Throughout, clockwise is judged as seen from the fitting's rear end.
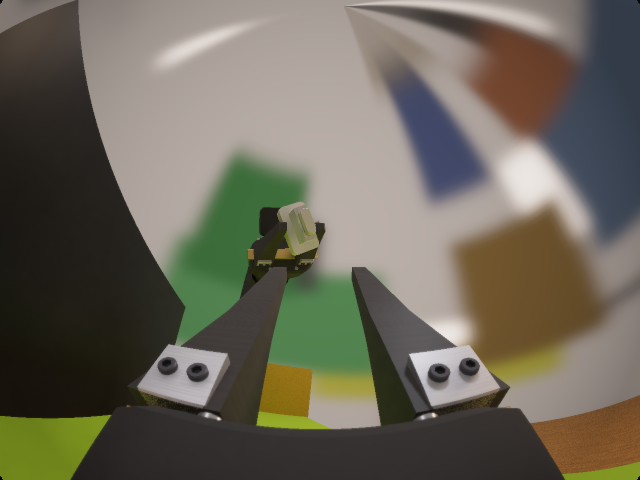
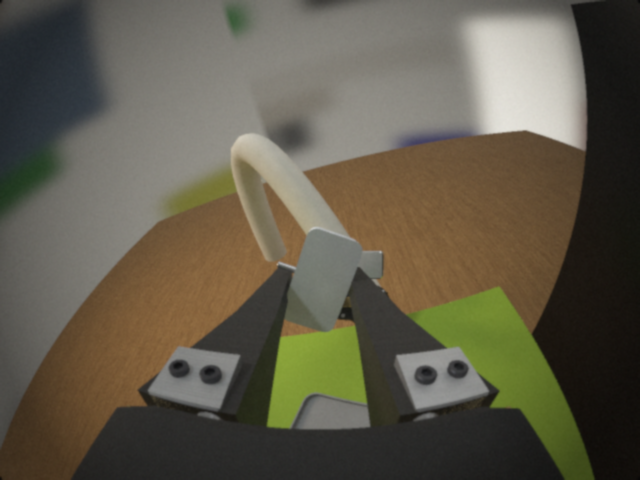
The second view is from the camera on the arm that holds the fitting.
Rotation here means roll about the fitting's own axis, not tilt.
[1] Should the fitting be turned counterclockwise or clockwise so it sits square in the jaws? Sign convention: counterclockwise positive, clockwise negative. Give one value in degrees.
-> 19

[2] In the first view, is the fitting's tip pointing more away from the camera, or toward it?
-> Toward
